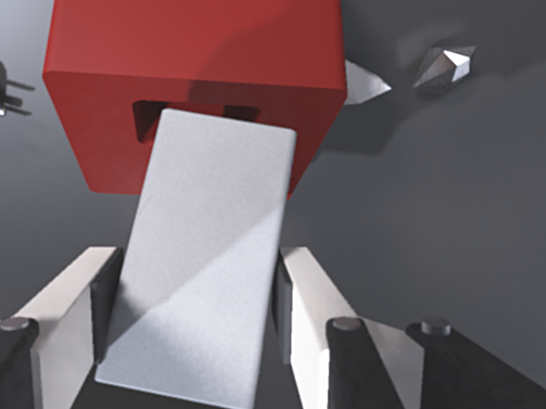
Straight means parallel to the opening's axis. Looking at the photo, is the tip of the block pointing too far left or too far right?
It's pointing too far right.

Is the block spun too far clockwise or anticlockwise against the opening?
anticlockwise

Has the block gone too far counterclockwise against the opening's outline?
Yes

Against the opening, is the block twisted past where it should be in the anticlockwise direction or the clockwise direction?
anticlockwise

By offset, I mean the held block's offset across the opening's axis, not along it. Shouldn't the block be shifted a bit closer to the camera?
No

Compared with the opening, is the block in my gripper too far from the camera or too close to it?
It's too close to the camera.

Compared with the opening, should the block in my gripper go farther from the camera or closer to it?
It should go farther from the camera.

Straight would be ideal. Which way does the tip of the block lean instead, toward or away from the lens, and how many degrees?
Toward the lens, 2.3°

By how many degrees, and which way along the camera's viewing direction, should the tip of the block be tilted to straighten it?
2.3° away from the camera

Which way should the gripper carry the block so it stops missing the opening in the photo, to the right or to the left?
It should carry it to the left.

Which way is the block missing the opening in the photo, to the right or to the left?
It's missing it to the right.

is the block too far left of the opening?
no
